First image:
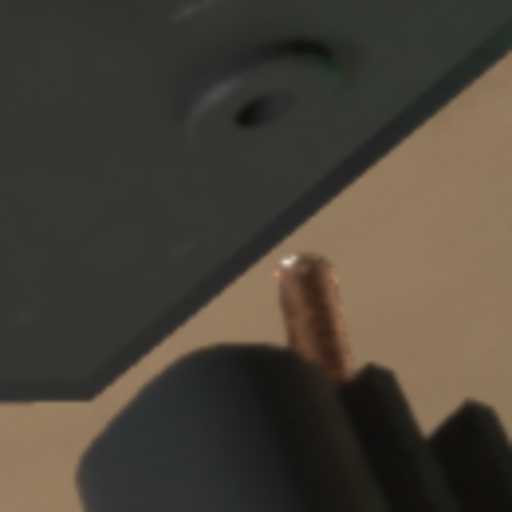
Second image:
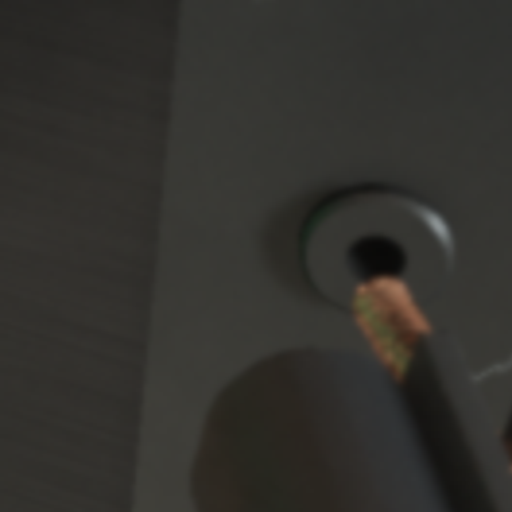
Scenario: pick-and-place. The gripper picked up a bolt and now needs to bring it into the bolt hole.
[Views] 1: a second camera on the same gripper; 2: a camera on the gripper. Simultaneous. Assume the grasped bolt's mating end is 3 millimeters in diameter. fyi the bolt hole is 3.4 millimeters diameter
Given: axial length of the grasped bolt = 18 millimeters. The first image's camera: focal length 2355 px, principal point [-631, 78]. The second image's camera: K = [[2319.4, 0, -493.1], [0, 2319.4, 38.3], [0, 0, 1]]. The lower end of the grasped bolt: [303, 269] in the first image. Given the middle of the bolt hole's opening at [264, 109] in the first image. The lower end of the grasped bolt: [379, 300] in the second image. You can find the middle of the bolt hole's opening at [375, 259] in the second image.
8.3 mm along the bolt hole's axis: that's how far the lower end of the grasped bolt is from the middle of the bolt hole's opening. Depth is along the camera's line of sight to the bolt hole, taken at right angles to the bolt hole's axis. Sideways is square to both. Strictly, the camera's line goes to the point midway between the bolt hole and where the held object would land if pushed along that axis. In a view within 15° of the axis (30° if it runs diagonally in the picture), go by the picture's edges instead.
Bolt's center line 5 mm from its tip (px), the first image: [319, 350]
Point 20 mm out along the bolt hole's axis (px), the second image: [378, 469]
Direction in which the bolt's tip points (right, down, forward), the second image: [0.00, -0.44, 0.90]
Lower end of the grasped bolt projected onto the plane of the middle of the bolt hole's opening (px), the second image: [378, 221]
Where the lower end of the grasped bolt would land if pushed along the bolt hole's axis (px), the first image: [237, 136]
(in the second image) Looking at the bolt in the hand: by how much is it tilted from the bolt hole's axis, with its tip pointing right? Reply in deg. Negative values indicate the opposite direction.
-18
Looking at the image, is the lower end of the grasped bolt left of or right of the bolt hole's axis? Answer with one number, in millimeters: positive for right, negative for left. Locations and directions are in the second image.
0
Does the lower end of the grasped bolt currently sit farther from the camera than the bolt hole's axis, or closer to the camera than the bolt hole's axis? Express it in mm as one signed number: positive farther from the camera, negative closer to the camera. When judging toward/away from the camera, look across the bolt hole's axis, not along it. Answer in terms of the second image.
-3
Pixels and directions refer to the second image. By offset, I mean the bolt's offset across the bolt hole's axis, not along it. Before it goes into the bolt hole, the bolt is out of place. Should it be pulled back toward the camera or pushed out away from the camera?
Pushed out
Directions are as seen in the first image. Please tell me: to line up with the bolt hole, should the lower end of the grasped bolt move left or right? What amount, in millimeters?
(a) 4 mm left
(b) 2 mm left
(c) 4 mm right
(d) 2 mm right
d
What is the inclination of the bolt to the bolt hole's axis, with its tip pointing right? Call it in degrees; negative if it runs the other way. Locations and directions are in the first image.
12
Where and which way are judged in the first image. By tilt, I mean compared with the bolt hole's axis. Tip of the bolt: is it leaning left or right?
Right.
